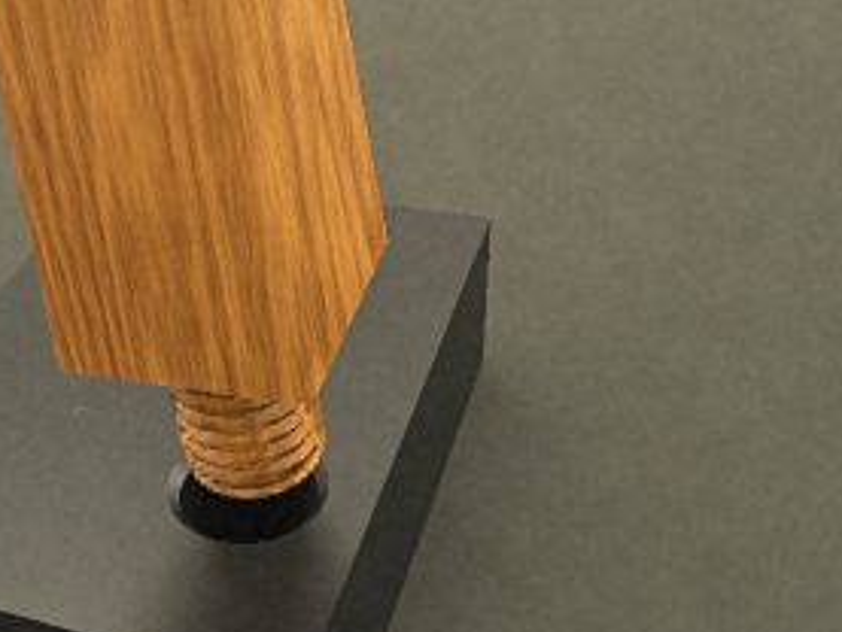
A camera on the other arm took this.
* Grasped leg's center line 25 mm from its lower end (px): (220, 274)

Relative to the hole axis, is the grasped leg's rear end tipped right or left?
Left

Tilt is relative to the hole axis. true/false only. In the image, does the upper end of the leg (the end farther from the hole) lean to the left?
true
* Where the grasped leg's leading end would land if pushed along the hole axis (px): (260, 496)

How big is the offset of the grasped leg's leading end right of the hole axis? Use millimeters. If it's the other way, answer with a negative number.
+1

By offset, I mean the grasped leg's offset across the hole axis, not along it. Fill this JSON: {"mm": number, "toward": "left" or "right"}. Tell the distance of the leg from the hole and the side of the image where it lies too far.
{"mm": 1, "toward": "right"}
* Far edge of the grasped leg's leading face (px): (251, 407)
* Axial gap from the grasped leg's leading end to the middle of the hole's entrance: 7 mm
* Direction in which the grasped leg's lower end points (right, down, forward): [0.19, 0.76, 0.62]
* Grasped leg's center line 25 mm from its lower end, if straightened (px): (239, 267)

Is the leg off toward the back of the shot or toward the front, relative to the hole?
Toward the front
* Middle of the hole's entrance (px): (247, 484)

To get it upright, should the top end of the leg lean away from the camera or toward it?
away

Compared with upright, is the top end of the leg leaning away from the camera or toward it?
toward
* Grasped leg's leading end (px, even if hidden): (256, 450)
